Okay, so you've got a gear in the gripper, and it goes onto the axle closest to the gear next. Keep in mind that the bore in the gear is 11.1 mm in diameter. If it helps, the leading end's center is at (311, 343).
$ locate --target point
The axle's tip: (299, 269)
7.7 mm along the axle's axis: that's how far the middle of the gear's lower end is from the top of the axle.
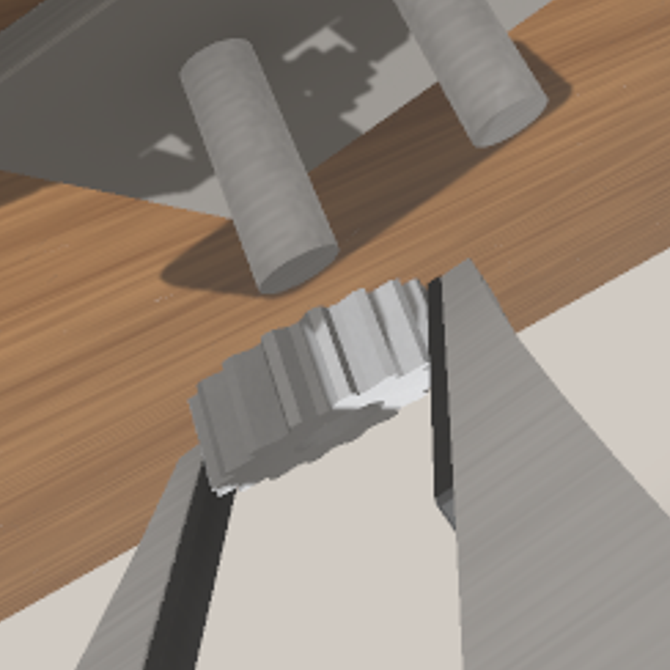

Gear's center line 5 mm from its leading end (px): (326, 389)
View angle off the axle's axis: 74°
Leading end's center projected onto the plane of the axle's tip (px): (286, 280)
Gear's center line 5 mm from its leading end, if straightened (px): (328, 388)
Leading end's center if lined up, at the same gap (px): (325, 333)
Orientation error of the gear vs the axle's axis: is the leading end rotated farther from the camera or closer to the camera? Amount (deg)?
Closer, 1°
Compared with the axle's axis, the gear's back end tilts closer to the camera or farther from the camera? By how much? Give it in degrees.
Farther, 1°
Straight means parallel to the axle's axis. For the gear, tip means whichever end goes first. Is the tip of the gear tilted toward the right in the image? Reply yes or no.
yes
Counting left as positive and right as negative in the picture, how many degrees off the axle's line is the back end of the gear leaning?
2°
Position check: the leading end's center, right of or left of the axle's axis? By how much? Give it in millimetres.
Left, 2 mm
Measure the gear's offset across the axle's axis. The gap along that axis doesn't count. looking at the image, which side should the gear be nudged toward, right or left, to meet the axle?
right
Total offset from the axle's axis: 2 mm
